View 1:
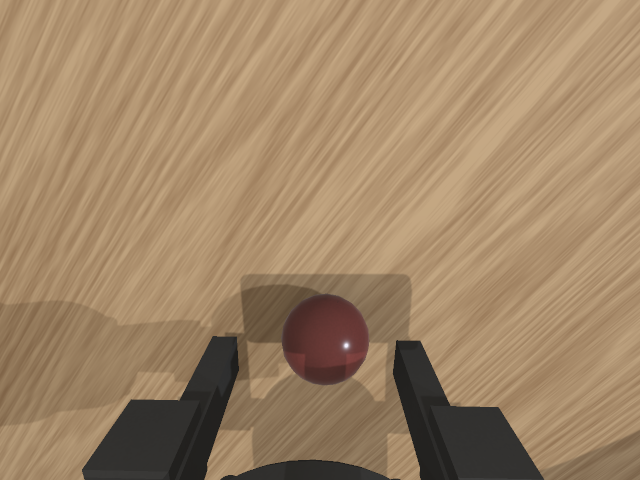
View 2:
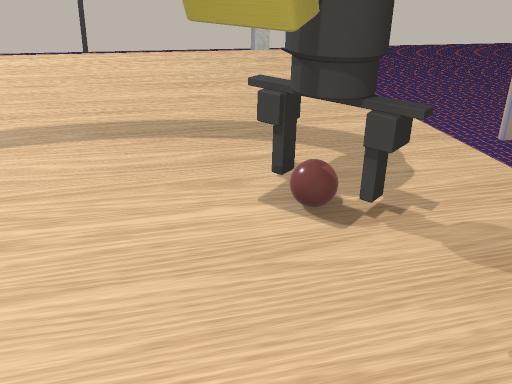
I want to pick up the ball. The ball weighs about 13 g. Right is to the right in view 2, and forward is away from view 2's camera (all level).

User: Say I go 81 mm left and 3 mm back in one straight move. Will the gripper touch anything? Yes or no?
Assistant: Yes
